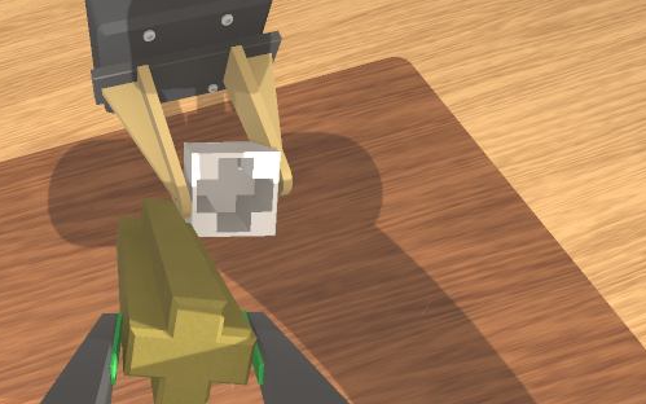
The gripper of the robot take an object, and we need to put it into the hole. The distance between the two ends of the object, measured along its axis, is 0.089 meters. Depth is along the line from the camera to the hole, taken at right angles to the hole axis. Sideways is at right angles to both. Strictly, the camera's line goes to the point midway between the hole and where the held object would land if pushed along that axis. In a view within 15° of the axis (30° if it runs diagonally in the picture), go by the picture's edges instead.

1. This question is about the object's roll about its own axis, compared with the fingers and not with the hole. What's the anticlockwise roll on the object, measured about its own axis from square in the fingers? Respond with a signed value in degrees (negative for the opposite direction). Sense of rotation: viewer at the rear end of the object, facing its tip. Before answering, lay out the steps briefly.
Across its tip, its midline runs from (121, 229) to (185, 236)
Square in the fingers, that would run from (121, 234) to (185, 231)
So it's rolled about 10° clockwise
Answer: -10
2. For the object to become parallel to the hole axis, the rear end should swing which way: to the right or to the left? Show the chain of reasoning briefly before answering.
Tip at (153, 233)
50 mm back along its center line: (169, 285)
If it were straight, that would be at (159, 285)
The difference has a component of 8.1 px to the right
At about 3.39 px/mm, that's 8.1 / 3.39 = 2.4 mm
Its rear end leans asin(2.4 / 50) = 3° that way, so its tip points to the left
Answer: left
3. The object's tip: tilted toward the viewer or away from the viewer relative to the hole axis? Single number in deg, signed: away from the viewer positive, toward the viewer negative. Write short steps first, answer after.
Tip at (153, 233)
50 mm back along its center line: (169, 285)
If it were straight, that would be at (159, 285)
The difference has a component of 3.9 px away from the viewer
At about 3.17 px/mm, that's 3.9 / 3.17 = 1.2 mm
Its rear end leans asin(1.2 / 50) = 1° that way, so its tip points toward the viewer
Answer: -1
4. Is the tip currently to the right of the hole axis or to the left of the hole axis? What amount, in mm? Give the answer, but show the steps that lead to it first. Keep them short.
Tip at (153, 233), hole at (234, 195)
Gap along the axis ≈ 1.5 mm
Pushed straight in, it lands at (153, 231)
Its miss has a component of 89.2 px to the left
Scale that way ≈ 2.57 px/mm
Offset = 89.2 / 2.57 = 34.7 mm
Answer: left, 34.7 mm
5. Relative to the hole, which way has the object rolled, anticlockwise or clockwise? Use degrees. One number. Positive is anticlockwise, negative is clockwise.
-8
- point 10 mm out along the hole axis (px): (240, 202)
